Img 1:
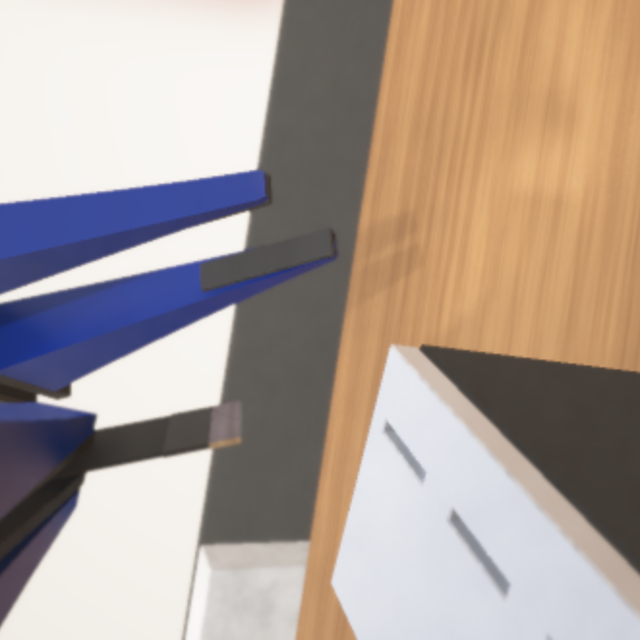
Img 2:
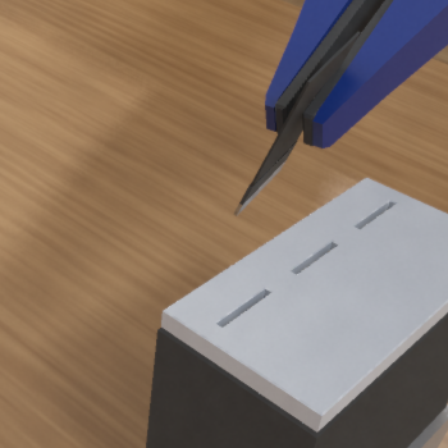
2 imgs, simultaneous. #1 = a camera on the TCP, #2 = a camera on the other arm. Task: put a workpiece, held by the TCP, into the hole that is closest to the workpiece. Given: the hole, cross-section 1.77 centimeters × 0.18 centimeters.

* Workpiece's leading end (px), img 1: (240, 420)
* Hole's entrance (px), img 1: (402, 450)
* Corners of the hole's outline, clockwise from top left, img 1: (385, 420), (425, 473), (422, 484), (382, 430)
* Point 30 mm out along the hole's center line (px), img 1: (211, 435)
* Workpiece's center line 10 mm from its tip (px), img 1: (167, 434)
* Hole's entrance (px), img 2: (244, 306)
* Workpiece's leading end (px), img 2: (257, 191)
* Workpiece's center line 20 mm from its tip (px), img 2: (292, 130)
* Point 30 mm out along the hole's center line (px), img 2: (265, 192)
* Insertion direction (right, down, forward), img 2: [-0.02, 0.79, 0.61]
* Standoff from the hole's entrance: 27.2 mm
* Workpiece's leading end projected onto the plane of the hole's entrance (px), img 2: (239, 293)
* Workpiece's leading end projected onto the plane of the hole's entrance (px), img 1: (415, 435)

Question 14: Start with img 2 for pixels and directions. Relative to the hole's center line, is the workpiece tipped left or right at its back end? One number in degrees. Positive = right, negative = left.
13

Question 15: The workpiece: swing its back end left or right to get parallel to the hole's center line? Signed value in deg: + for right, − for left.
-13

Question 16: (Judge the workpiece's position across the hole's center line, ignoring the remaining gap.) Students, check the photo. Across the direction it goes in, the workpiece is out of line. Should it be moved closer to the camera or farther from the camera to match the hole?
Closer

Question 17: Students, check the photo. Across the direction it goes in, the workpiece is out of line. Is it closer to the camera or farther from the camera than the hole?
Farther

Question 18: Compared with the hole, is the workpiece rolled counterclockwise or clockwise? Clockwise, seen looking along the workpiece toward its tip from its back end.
Counterclockwise

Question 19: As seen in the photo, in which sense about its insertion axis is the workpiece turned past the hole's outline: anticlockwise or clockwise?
anticlockwise

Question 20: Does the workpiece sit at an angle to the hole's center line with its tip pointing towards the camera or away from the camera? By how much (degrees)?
20 deg away

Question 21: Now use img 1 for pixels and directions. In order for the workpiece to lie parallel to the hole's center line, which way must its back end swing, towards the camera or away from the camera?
Towards

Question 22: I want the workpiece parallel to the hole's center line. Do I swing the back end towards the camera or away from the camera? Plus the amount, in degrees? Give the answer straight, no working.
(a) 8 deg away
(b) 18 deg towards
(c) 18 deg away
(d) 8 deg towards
b
